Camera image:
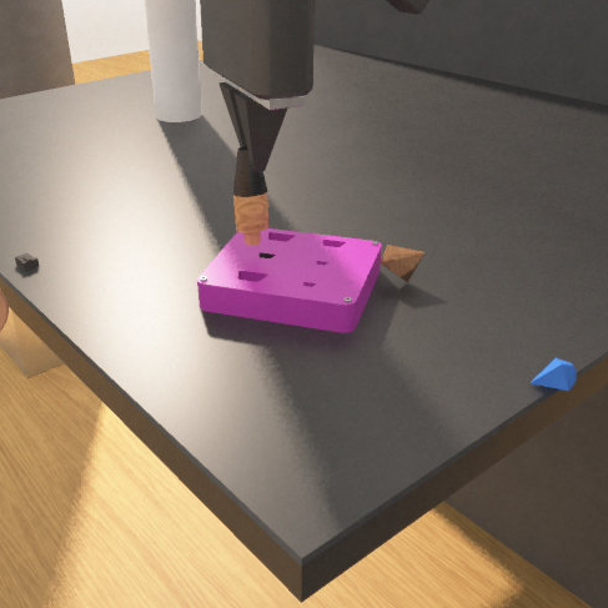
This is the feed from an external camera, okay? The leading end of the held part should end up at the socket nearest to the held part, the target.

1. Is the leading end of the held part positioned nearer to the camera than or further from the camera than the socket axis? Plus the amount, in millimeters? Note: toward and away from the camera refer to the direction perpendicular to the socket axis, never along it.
further, 2 mm

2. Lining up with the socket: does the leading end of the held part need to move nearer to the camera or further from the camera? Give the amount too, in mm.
nearer, 2 mm

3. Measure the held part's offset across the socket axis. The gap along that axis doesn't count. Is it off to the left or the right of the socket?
left

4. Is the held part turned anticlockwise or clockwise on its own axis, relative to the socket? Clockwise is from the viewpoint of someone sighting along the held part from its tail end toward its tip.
anticlockwise

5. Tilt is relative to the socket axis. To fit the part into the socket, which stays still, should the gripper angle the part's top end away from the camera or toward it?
Angle the top end 3 degrees away from the camera.
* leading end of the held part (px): (253, 243)
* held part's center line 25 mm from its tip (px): (251, 212)
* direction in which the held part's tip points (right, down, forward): [0.05, 0.81, 0.58]
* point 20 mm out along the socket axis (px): (265, 231)
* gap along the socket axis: 10 mm
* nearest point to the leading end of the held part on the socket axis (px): (265, 244)
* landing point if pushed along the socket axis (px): (253, 254)
